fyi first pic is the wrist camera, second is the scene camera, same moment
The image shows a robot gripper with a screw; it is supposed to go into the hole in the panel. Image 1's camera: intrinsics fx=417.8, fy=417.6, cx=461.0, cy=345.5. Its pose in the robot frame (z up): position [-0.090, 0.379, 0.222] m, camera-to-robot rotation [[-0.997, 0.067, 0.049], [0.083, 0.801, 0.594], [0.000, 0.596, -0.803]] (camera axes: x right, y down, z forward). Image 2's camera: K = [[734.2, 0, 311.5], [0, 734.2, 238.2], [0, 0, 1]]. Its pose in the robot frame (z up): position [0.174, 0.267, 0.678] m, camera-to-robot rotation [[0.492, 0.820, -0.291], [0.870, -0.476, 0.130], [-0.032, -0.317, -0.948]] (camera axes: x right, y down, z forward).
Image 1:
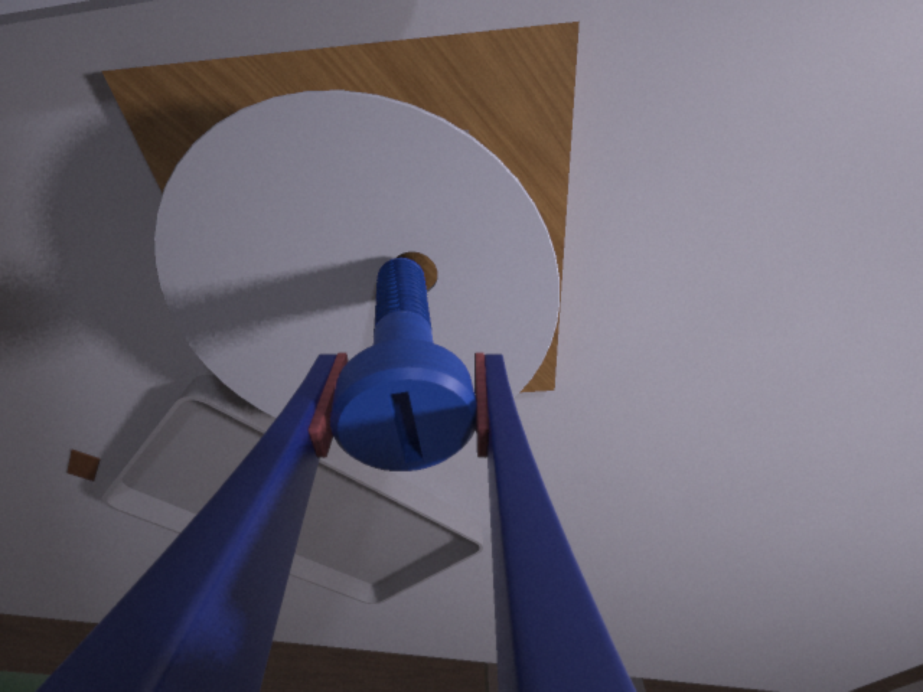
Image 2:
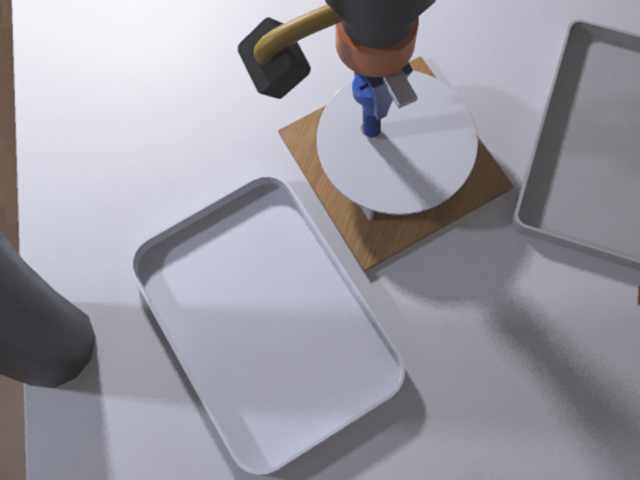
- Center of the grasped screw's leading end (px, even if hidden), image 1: [400, 278]
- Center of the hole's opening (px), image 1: [413, 274]
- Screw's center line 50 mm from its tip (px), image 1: [404, 376]
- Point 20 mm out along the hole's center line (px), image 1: [407, 304]
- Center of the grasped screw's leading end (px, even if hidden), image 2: [372, 130]
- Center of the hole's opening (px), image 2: [370, 128]
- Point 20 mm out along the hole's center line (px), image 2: [371, 117]
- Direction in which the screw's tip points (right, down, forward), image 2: [0.09, 0.43, 0.90]
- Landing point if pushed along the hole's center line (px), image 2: [371, 132]
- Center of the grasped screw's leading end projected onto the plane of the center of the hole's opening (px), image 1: [402, 274]

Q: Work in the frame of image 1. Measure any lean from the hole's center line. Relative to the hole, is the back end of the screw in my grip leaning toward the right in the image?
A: Yes
